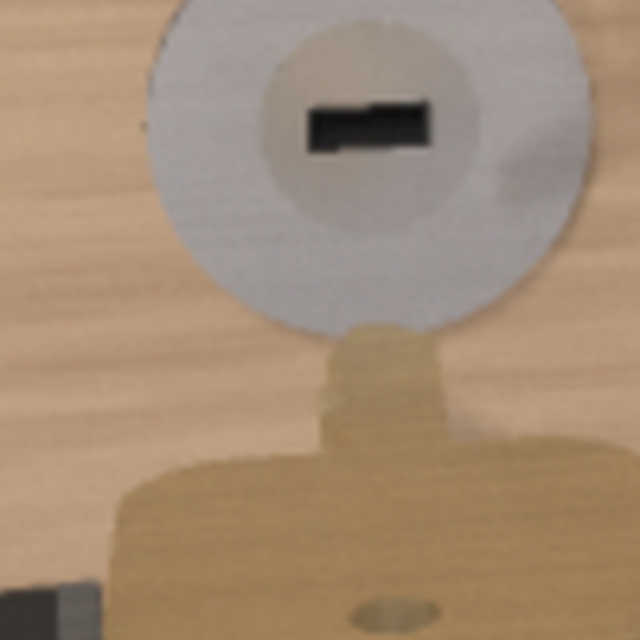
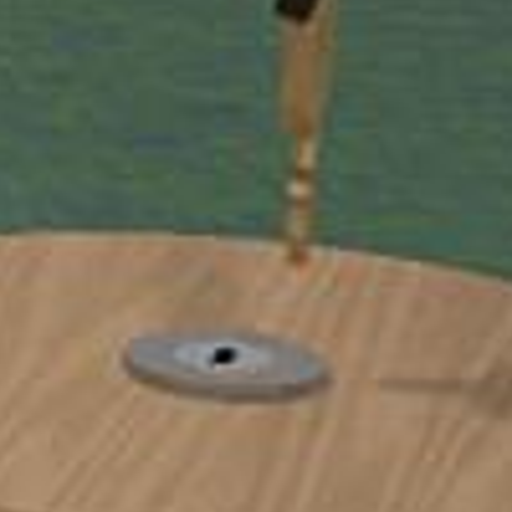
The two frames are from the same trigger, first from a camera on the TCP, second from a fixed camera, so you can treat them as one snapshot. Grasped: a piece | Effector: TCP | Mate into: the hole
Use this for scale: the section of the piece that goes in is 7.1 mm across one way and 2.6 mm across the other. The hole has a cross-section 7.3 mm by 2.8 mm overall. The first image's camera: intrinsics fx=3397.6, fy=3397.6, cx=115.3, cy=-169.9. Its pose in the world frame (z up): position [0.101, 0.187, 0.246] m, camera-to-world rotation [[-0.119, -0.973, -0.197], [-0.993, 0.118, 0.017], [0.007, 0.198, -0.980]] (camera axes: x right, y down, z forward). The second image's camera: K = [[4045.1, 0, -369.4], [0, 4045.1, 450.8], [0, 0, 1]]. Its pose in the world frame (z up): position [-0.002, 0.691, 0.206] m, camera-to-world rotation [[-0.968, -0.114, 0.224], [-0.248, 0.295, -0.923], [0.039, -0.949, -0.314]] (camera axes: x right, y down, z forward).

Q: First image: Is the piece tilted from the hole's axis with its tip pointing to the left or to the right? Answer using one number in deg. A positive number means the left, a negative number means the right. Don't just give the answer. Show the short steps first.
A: Tip at (371, 346)
30 mm back along its center line: (389, 555)
If it were straight, that would be at (422, 569)
The difference has a component of 28.6 px to the left
At about 21.42 px/mm, that's 28.6 / 21.42 = 1.3 mm
Its back end leans asin(1.3 / 30) = 2° that way, so its tip points to the right
So: -2

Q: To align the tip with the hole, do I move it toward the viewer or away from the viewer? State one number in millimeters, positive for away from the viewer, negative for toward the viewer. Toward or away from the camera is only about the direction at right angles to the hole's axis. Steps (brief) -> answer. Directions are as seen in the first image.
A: The first image: tip at (371, 346), hole at (369, 126)
The second image: tip at (296, 264), hole at (224, 356)
Let g be the gap along the axis, d the offset away from the first image's camera, and s the offset to the right in the first image
s ≈ -3.0 mm
In the first image it looks 11.7 mm out along the axis: 0.29 g + 0.96 d + 0.02 s = 11.7
In the second image it looks 12.6 mm out along the axis: 0.96 g + 0.01 d + 0.28 s = 12.6
Solving: g = 13.9 mm, d = 8.0 mm
So: -8.0

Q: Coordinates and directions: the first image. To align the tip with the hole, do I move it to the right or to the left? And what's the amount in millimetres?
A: right, 3.0 mm

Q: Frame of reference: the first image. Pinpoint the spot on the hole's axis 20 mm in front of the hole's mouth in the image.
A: (399, 233)

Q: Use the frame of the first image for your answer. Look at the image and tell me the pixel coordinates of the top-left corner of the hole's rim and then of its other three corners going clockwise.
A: (305, 107), (430, 99), (432, 146), (308, 153)

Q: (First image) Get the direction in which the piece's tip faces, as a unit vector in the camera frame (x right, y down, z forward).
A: [0.05, -0.18, 0.98]

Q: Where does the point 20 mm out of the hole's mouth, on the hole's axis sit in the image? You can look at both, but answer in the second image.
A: (237, 209)

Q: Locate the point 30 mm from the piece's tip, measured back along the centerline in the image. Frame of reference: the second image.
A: (310, 39)

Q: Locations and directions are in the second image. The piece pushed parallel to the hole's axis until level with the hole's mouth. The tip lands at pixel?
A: (287, 367)

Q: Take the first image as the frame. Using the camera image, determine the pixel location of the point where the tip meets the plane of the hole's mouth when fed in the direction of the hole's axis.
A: (352, 265)
